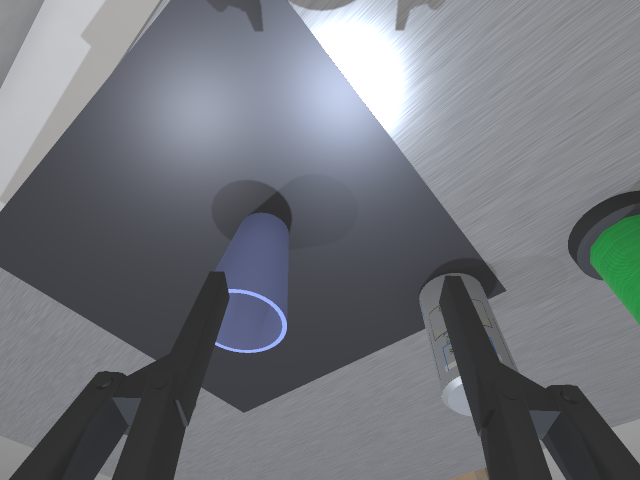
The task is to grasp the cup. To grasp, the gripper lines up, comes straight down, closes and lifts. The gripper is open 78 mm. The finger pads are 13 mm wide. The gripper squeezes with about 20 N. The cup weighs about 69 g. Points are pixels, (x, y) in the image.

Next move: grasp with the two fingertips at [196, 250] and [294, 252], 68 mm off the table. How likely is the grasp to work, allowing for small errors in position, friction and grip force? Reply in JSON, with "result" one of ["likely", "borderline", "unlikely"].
{"result": "unlikely"}
